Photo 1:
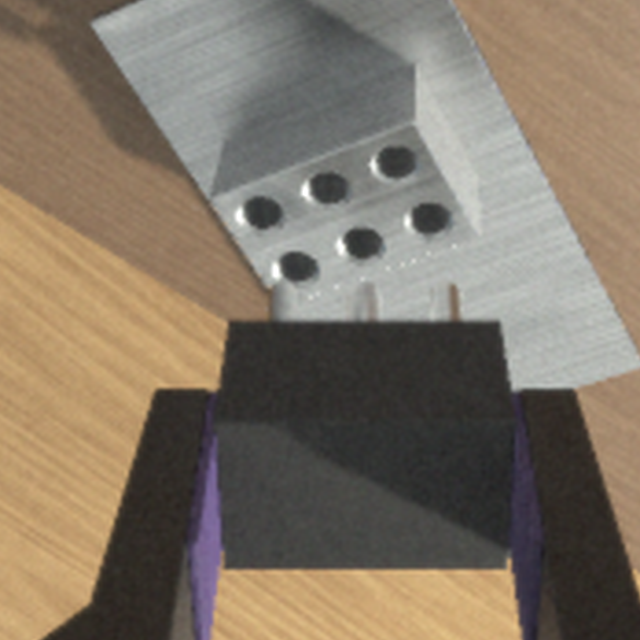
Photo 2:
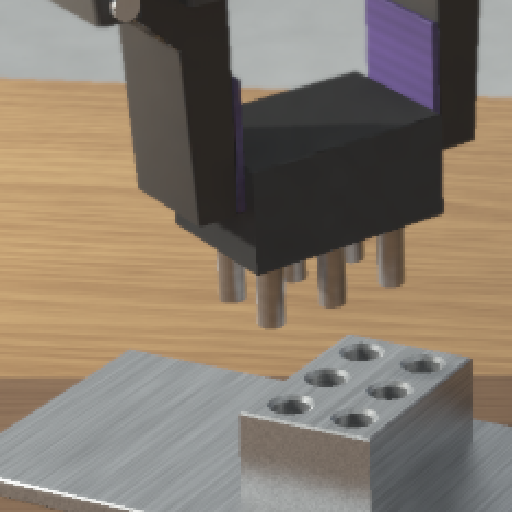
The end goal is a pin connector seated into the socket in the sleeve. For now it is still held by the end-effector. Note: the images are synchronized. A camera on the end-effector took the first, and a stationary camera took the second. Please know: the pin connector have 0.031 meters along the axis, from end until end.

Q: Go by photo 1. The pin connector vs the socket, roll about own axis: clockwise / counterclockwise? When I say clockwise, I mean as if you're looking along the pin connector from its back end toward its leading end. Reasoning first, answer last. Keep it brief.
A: Across its leading end, its midline runs from (273, 327) to (455, 327)
Matched to the socket, that would run from (284, 359) to (446, 294)
So it's rolled about 26° clockwise
Answer: clockwise
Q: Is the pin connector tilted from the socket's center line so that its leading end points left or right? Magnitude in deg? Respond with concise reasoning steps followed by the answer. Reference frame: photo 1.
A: Leading end at (364, 327)
30 mm back along its center line: (364, 491)
If it were straight, that would be at (352, 501)
The difference has a component of 11.6 px right
At about 7.89 px/mm, that's 11.6 / 7.89 = 1.5 mm
Its back end leans asin(1.5 / 30) = 3° that way, so its leading end points left
Answer: 3° left
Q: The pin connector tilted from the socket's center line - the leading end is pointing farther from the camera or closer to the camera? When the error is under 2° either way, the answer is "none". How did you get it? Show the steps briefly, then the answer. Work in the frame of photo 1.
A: If it were straight, the pin connector would be seen about 44° from end-on
It's seen about 41° from end-on
Its back end leans 44 - 41 = 3° closer to the camera, so its leading end points farther from the camera
Answer: farther
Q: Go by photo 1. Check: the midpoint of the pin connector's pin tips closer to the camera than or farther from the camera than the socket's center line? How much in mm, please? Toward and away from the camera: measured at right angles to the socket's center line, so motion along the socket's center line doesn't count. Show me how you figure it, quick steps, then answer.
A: Photo 1: leading end at (364, 327), socket at (344, 218)
Photo 2: leading end at (312, 289), socket at (358, 383)
Let g be the gap along the axis, d the offset away from photo 1's camera, and s the offset to the right in photo 1
s ≈ 4.4 mm
In photo 1 it looks 15.4 mm out along the axis: 0.63 g + 0.77 d - 0.01 s = 15.4
In photo 2 it looks 15.9 mm out along the axis: 0.91 g + 0.35 d - 0.2 s = 15.9
Solving: g = 15.7 mm, d = 7.3 mm
Answer: 7.3 mm farther
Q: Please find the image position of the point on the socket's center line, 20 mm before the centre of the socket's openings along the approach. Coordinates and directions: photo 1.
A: (335, 309)
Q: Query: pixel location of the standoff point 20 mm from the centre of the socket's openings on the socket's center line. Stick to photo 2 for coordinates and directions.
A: (356, 272)
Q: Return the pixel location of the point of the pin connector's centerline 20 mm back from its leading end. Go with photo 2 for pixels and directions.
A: (308, 180)
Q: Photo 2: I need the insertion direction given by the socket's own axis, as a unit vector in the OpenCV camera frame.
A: [0.00, 0.97, 0.23]
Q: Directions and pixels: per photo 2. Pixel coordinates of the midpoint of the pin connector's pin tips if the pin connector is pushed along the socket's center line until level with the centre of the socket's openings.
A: (314, 375)
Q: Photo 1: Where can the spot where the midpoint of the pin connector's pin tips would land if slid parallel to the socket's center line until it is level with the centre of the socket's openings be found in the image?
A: (368, 256)
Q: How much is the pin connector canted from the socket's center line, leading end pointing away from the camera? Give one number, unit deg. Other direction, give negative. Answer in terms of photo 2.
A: 4
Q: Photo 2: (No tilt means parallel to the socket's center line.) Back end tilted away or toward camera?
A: toward
